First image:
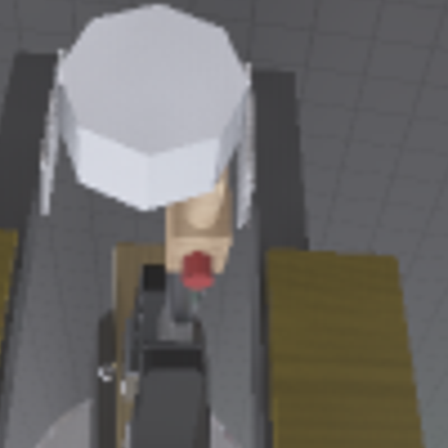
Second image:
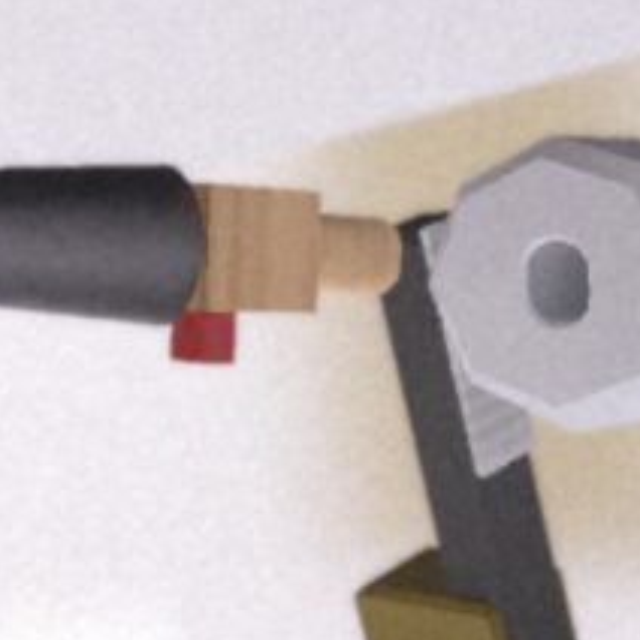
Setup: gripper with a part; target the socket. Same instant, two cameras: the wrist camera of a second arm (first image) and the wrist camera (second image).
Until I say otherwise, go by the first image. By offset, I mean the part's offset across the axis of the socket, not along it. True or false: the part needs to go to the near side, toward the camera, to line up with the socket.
True
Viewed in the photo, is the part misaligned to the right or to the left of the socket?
Right
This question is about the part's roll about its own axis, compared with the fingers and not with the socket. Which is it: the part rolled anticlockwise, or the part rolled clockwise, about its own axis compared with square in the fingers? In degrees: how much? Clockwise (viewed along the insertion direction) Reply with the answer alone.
0.0°
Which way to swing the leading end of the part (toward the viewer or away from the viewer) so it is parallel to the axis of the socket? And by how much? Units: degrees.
Away, 2.7°
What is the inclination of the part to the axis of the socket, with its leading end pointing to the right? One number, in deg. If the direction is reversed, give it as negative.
1.9
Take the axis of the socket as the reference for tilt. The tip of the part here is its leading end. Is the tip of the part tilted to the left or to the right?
The tip is tilted to the right.
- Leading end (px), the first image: [211, 165]
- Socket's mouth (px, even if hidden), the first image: [145, 140]
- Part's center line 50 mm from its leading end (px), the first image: [183, 289]
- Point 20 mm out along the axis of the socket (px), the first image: [140, 206]
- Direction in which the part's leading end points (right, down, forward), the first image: [0.12, -0.53, -0.84]
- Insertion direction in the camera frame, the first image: [0.09, -0.57, -0.81]
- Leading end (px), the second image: [376, 255]
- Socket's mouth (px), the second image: [554, 281]
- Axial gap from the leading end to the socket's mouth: 10.5 mm
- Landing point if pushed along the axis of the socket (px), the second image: [444, 253]
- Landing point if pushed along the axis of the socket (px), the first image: [216, 129]
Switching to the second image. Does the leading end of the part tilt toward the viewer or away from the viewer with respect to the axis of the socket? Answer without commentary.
Away
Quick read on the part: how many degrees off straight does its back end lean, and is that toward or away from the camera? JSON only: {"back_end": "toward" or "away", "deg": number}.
{"back_end": "toward", "deg": 1.8}
